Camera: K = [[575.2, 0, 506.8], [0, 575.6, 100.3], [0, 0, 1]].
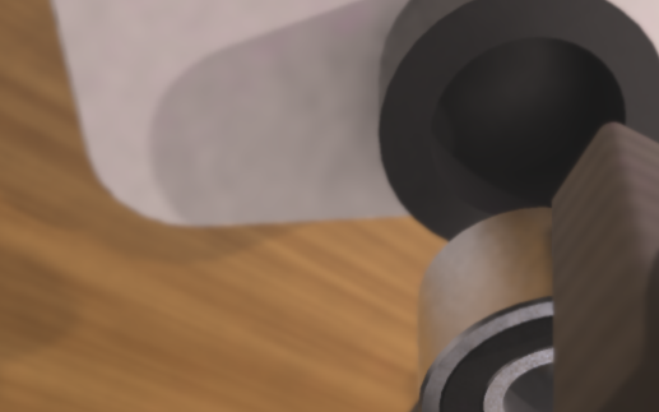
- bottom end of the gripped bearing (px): [528, 297]
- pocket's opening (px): [531, 133]
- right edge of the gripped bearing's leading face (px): [632, 259]
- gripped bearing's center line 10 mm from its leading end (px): [550, 389]
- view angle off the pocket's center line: 31 degrees
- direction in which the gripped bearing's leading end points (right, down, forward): [-0.15, -0.44, 0.89]
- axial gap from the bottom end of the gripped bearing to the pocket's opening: 13.5 mm
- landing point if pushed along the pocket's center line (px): [502, 216]
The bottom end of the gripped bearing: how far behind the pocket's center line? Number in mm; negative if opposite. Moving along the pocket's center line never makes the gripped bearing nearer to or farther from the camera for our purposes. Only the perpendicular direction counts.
+9.0
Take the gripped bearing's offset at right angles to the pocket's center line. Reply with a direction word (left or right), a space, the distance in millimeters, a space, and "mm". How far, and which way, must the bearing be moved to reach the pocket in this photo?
right 6.6 mm
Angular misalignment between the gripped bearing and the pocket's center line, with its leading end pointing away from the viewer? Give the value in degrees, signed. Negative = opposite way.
-1
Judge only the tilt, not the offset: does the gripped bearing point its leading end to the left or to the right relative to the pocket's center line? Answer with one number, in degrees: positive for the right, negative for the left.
+3
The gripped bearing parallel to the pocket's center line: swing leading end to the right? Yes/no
no
